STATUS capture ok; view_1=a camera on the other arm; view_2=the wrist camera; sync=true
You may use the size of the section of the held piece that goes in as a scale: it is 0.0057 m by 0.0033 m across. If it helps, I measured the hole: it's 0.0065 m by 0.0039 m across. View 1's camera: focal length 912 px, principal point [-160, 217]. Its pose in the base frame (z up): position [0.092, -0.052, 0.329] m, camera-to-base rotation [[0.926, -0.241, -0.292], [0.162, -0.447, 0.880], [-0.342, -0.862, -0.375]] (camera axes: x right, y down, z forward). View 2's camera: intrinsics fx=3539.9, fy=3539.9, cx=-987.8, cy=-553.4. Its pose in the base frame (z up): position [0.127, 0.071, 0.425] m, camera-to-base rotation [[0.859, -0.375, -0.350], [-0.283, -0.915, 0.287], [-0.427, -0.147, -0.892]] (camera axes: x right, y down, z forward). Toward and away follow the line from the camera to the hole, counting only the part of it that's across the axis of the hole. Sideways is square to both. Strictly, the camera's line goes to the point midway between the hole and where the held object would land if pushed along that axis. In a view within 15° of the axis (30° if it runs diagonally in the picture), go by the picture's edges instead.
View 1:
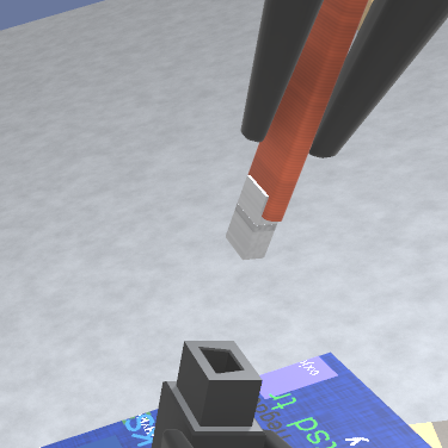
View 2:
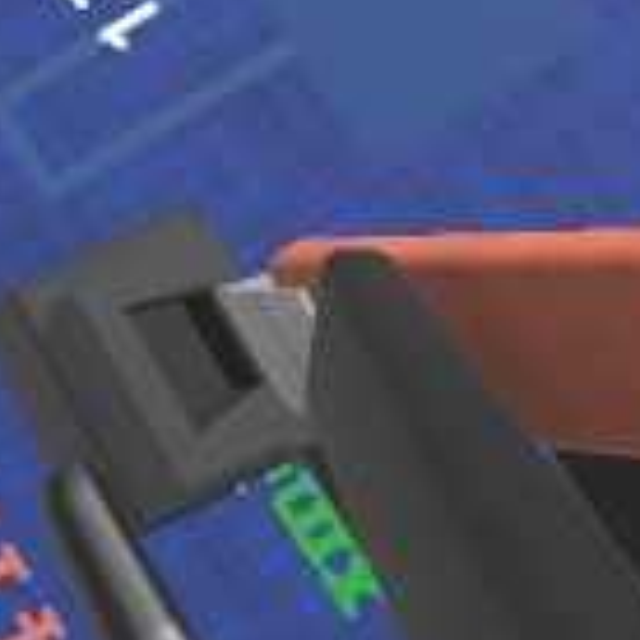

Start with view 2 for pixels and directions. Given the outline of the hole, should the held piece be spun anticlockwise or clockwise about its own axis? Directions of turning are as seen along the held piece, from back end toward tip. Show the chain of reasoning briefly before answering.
Across its tip, its midline runs from [245, 272] to [317, 389]
Matched to the hole, that would run from [248, 271] to [314, 391]
So it's rolled about 3° anticlockwise
=> clockwise

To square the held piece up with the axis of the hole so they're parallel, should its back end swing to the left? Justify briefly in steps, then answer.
Tip at [281, 331]
30 mm back along its center line: [583, 343]
If it were straight, that would be at [465, 271]
The difference has a component of 111.2 px to the right
At about 29.73 px/mm, that's 111.2 / 29.73 = 3.7 mm
Its back end leans asin(3.7 / 30) = 7° that way, so its tip points to the left
=> yes

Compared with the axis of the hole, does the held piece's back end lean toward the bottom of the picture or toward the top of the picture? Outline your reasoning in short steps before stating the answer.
Tip at [281, 331]
30 mm back along its center line: [583, 343]
If it were straight, that would be at [465, 271]
The difference has a component of 72.5 px toward the bottom of the picture
At about 29.52 px/mm, that's 72.5 / 29.52 = 2.5 mm
Its back end leans asin(2.5 / 30) = 5° that way, so its tip points toward the top of the picture
=> down

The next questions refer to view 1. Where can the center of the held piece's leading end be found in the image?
[245, 249]

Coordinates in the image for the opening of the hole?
[222, 359]

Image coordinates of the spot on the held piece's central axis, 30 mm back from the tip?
[323, 41]

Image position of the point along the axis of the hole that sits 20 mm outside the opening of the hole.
[247, 235]

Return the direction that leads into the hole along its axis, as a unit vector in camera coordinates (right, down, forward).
[0.00, 0.91, 0.41]

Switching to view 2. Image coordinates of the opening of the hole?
[199, 355]

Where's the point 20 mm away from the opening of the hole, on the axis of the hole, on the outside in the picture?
[290, 325]

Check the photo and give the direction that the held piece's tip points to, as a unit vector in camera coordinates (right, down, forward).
[0.00, 0.23, 0.97]

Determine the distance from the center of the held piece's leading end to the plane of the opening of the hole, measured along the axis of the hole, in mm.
18.0 mm

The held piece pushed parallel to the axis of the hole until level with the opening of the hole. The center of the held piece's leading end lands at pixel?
[200, 357]

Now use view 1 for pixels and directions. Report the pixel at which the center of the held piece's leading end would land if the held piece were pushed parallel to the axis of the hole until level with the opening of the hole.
[222, 360]

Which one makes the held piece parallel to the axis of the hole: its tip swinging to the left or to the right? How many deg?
right, 7°

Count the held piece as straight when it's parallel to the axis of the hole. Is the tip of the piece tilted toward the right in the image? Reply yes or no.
no
